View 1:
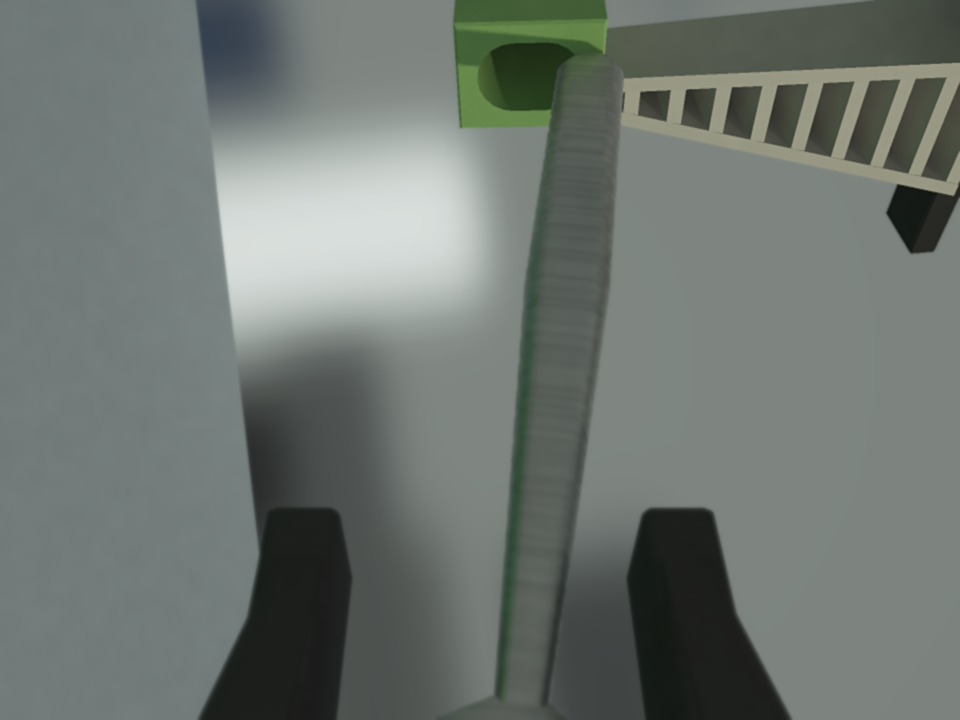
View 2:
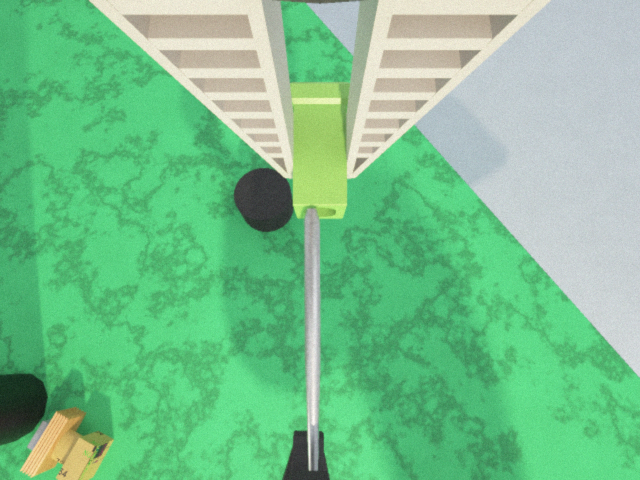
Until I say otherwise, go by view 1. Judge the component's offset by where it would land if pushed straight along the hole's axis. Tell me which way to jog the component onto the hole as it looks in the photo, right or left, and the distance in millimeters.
Left, 9.6 millimeters
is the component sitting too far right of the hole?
yes
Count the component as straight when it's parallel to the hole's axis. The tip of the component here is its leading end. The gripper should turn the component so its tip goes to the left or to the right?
So the tip goes to the left.
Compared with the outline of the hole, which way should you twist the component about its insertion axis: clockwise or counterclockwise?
Twist it counterclockwise.
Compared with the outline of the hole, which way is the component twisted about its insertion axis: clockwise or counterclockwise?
It's twisted clockwise.
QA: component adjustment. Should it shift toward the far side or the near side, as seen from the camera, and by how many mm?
Far side, 2.0 mm
